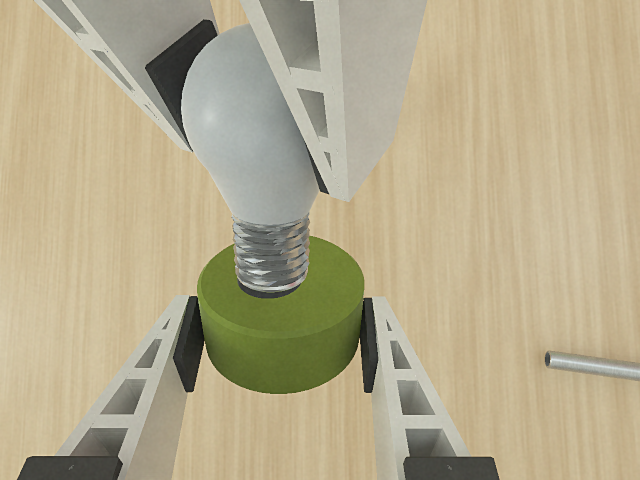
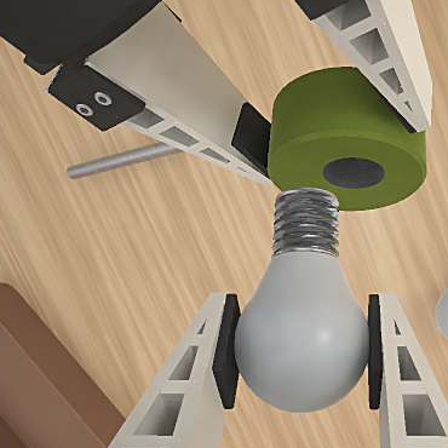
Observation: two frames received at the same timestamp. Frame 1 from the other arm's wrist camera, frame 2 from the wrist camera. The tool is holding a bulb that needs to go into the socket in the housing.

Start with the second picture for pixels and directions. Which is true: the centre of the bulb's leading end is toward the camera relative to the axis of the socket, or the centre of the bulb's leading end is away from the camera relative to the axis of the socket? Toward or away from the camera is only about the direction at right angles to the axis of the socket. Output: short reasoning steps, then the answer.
The second picture: leading end at (307, 199), socket at (353, 173)
The first picture: leading end at (272, 272), socket at (270, 277)
Let g be the gap along the axis, d the offset away from the second picture's camera, and s the offset to the right in the second picture
s ≈ -12.4 mm
In the second picture it looks 6.8 mm out along the axis: 0.87 g + 0.49 d + 0.02 s = 6.8
In the first picture it looks 0.6 mm across the axis (right is positive): 0.69 d - 0.72 s = 0.6
Solving: g = 14.9 mm, d = -12.1 mm
=> Toward

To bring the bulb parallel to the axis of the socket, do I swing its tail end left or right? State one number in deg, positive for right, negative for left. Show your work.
Leading end at (307, 199)
50 mm back along its center line: (301, 402)
If it were straight, that would be at (295, 401)
The difference has a component of 5.3 px right
At about 4.5 px/mm, that's 5.3 / 4.5 = 1.2 mm
Its tail end leans asin(1.2 / 50) = 1° that way, so its leading end points left
=> -1

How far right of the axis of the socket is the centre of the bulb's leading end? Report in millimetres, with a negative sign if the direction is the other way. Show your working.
Leading end at (307, 199), socket at (353, 173)
Gap along the axis ≈ 14.9 mm
Pushed straight in, it lands at (310, 150)
Its miss has a component of 44.3 px left
Scale that way ≈ 3.57 px/mm
Offset = 44.3 / 3.57 = 12.4 mm
=> -12.4

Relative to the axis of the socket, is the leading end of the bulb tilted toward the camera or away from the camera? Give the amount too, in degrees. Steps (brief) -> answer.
If it were straight, the bulb would be seen about 63° from end-on
It's seen about 66° from end-on
Its tail end leans 66 - 63 = 3° away from the camera, so its leading end points toward the camera
=> 3° toward
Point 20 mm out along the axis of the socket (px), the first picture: (267, 215)
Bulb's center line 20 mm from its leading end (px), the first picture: (270, 192)
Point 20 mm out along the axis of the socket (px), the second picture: (352, 237)
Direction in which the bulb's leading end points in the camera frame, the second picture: [0.00, -0.93, 0.37]
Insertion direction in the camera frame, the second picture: [0.02, -0.91, 0.41]
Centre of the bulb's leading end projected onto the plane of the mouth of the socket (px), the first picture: (274, 319)
